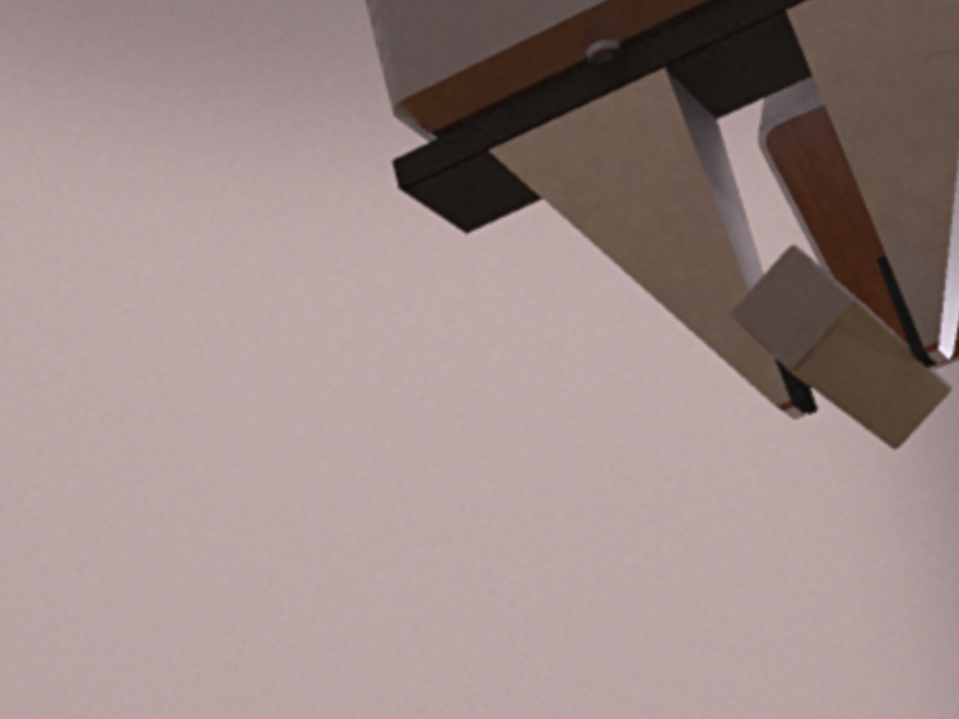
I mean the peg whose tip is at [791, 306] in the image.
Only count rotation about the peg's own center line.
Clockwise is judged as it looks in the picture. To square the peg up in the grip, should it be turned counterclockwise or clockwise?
clockwise

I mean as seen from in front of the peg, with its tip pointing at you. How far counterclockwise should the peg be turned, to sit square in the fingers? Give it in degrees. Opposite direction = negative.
-27
